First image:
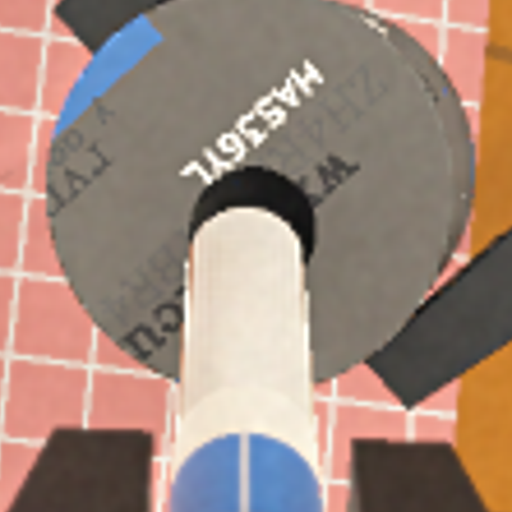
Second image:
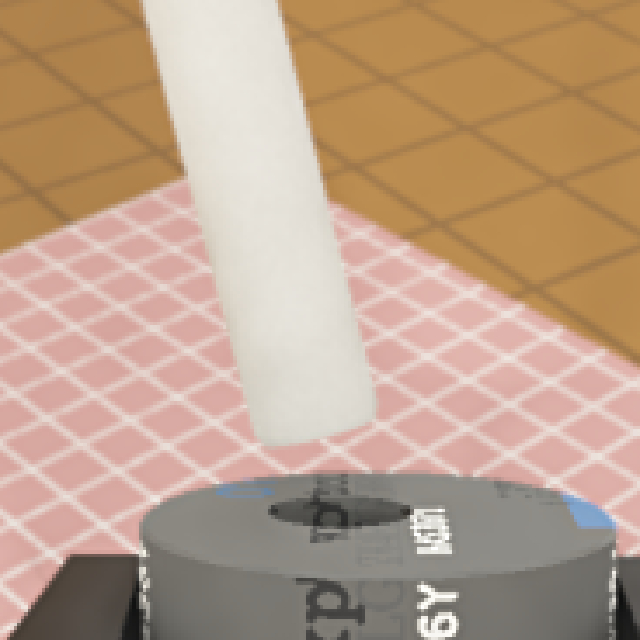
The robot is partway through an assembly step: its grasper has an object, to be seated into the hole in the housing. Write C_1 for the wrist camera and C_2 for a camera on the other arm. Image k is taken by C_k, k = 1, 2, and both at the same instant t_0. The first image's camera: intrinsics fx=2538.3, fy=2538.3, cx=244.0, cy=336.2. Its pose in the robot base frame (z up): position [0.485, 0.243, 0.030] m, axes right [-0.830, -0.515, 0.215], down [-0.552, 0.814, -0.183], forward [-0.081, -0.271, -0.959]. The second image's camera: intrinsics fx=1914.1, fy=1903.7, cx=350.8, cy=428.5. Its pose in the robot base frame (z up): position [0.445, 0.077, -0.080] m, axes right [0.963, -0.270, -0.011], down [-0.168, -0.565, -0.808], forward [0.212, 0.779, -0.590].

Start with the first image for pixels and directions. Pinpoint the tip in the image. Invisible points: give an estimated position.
(245, 259)
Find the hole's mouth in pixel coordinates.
(252, 230)
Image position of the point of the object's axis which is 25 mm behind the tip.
(245, 363)
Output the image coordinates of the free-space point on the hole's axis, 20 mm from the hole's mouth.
(217, 248)
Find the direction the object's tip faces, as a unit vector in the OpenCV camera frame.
[0.00, -0.32, 0.95]
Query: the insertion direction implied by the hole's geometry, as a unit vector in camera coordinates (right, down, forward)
[0.13, -0.11, 0.99]
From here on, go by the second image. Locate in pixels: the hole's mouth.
(340, 511)
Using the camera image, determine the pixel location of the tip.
(319, 431)
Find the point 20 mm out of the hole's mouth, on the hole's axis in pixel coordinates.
(341, 231)
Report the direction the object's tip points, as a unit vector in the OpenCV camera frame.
[0.24, 0.96, 0.12]
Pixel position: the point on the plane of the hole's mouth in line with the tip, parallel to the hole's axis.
(319, 507)
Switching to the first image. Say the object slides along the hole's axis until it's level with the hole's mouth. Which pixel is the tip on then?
(254, 254)
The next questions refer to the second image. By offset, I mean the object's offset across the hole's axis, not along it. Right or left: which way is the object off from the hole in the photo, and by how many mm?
Left, 1.5 mm
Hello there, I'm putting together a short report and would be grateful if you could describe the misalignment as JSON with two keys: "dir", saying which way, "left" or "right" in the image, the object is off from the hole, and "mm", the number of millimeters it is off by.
{"dir": "left", "mm": 1.5}
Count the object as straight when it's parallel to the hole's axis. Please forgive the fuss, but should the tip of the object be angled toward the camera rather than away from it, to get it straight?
No
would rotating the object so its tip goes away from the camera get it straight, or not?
yes
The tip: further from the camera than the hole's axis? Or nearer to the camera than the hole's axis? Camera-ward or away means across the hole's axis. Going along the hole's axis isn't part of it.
Further
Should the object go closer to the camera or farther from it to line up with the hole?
Closer
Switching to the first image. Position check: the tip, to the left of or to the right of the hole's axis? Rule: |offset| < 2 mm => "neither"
neither
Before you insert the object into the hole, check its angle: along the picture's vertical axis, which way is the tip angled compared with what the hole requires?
Up
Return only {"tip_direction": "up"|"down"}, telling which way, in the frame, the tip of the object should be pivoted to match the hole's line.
{"tip_direction": "down"}
